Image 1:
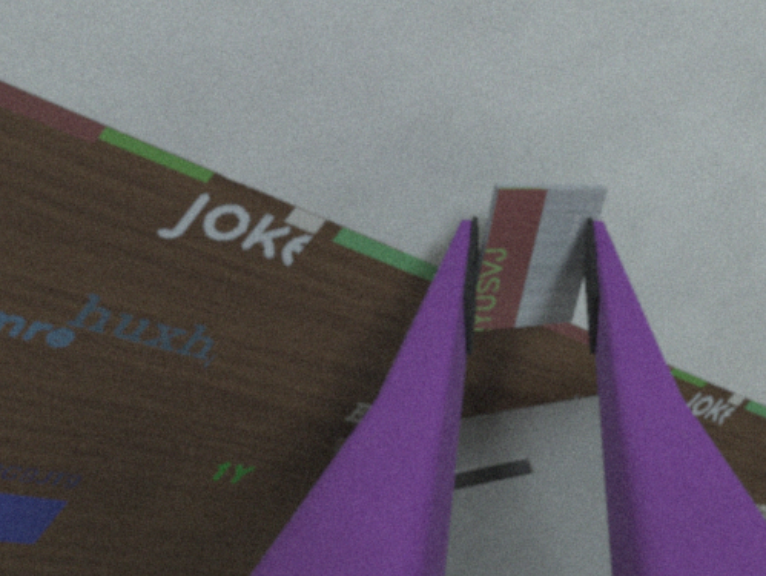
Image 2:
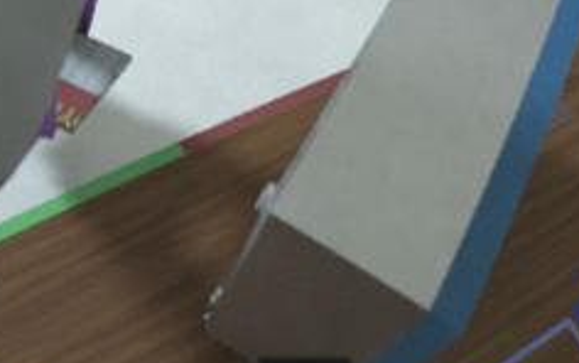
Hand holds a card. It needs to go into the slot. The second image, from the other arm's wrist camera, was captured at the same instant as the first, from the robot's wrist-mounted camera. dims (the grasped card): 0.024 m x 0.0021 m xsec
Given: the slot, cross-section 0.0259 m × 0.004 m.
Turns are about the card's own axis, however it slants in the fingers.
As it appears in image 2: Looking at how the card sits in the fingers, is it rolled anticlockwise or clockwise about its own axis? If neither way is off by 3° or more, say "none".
Clockwise
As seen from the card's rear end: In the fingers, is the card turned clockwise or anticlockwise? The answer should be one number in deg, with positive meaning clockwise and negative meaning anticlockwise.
-24.2
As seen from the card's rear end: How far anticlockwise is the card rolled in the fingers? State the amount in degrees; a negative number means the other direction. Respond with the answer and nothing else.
24.2
